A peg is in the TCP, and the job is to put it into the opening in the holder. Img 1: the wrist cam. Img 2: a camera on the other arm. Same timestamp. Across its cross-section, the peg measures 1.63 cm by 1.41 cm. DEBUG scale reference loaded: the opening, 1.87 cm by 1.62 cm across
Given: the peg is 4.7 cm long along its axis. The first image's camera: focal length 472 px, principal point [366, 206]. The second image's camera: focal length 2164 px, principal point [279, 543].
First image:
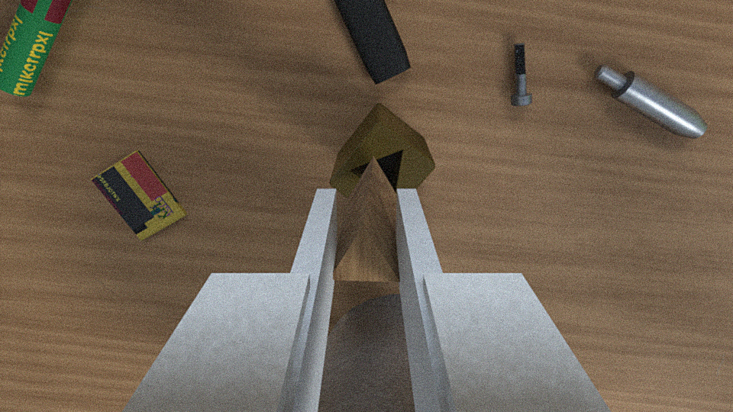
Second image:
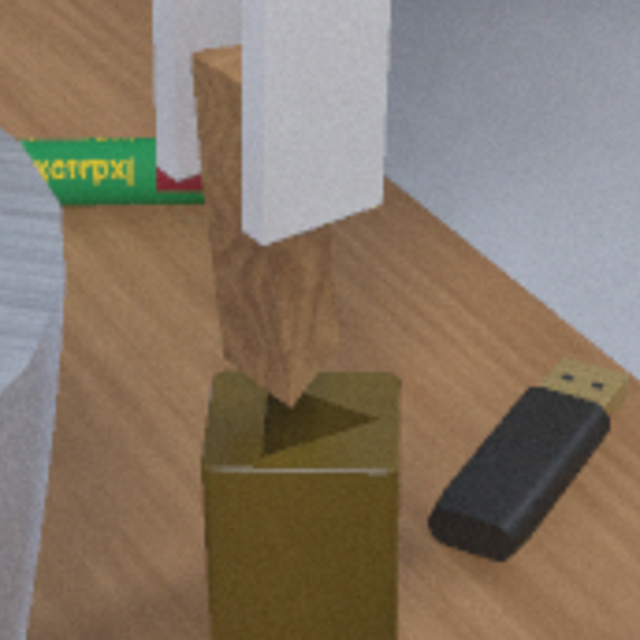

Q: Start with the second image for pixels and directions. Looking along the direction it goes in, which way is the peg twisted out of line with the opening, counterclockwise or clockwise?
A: It's twisted 38° counterclockwise out of line.

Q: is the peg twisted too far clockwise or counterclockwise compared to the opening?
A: counterclockwise

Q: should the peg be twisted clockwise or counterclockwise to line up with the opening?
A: clockwise

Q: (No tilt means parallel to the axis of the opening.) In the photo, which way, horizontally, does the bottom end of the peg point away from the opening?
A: Right

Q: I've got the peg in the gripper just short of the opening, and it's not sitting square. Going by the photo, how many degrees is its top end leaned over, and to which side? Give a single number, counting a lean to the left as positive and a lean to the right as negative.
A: 4°

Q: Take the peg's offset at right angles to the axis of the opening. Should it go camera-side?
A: Yes.

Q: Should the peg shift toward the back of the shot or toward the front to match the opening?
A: Toward the front

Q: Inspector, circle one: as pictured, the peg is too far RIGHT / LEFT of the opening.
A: Left

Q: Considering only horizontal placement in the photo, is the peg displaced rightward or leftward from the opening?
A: It's displaced leftward.

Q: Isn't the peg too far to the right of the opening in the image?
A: No
